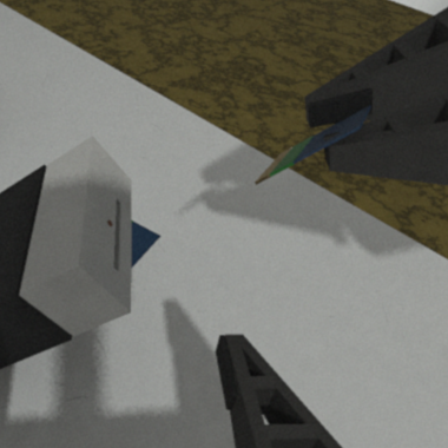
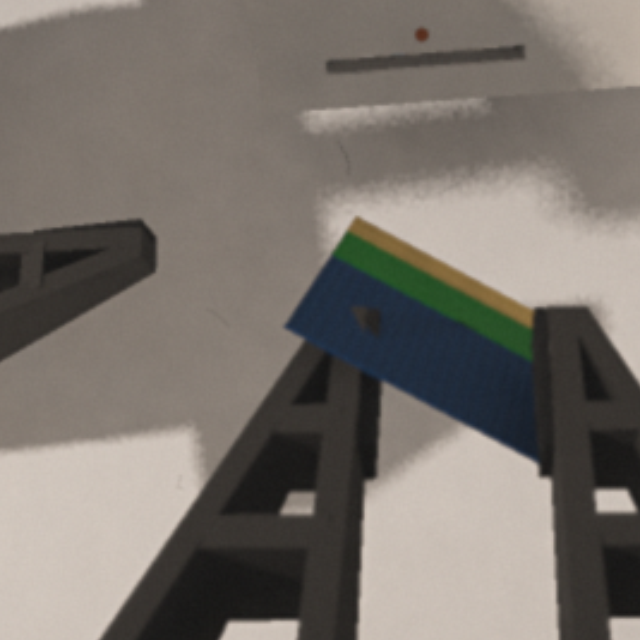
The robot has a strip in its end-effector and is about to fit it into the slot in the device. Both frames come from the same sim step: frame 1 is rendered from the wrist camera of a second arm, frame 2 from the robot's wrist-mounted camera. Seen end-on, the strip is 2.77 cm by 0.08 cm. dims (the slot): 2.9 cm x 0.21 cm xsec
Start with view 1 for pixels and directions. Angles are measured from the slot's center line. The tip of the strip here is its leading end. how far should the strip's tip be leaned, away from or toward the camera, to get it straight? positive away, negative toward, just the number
-13°
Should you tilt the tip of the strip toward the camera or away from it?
toward
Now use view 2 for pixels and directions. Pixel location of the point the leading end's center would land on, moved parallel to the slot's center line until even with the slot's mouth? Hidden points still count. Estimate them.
(461, 103)
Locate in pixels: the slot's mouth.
(424, 60)
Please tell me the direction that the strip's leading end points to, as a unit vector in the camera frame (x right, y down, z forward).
[0.16, -0.30, 0.94]
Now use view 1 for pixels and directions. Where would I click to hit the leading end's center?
(269, 168)
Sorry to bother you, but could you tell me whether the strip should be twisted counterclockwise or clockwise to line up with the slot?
Counterclockwise
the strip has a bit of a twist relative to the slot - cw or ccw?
cw
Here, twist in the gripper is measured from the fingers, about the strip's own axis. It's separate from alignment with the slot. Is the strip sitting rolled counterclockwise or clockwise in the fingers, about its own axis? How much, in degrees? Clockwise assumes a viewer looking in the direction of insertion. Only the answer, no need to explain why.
Clockwise, 27°
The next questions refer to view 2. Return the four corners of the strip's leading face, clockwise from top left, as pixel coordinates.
(359, 217), (568, 329), (565, 334), (356, 222)
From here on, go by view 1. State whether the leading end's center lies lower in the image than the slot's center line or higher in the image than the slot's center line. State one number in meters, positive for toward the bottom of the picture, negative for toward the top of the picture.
0.0030
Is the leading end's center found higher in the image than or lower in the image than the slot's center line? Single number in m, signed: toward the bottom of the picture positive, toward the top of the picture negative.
0.0030
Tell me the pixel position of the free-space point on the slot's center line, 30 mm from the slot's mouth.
(211, 184)
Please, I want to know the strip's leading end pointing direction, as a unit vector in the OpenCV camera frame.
[-0.67, 0.38, 0.64]
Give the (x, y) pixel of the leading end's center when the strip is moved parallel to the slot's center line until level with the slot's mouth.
(132, 236)
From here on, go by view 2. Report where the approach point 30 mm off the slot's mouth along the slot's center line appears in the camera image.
(417, 162)
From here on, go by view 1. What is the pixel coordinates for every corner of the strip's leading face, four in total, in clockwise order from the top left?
(280, 154), (281, 156), (256, 184), (254, 181)
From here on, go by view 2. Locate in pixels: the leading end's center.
(462, 275)
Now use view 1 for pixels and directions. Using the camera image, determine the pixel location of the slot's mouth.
(118, 232)
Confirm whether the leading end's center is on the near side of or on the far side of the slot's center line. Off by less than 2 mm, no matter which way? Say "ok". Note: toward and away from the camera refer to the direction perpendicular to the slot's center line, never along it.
Far side
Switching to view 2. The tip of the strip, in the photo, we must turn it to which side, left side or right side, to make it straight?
left
